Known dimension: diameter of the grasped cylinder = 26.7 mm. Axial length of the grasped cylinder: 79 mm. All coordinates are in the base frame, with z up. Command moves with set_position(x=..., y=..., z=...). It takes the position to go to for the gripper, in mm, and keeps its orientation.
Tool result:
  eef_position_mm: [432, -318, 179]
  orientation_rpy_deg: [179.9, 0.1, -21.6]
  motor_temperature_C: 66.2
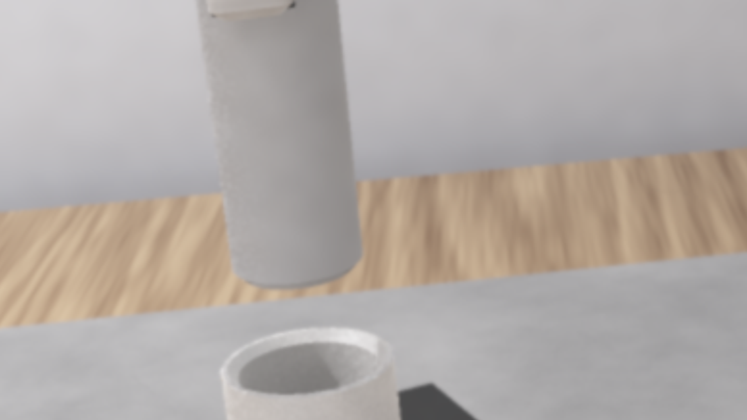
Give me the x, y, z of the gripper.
[432, -318, 179]

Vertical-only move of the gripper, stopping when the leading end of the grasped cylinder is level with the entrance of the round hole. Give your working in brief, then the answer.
Now at [432, -318, 179]
Move by [0, 0, -20]
x: 432 + 0 = 432
y: -318 + 0 = -318
z: 179 - 20 = 159
Answer: set_position(x=432, y=-318, z=159)

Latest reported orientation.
[179.9, 0.1, -21.6]

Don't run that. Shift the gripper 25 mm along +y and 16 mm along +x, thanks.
set_position(x=448, y=-293, z=179)
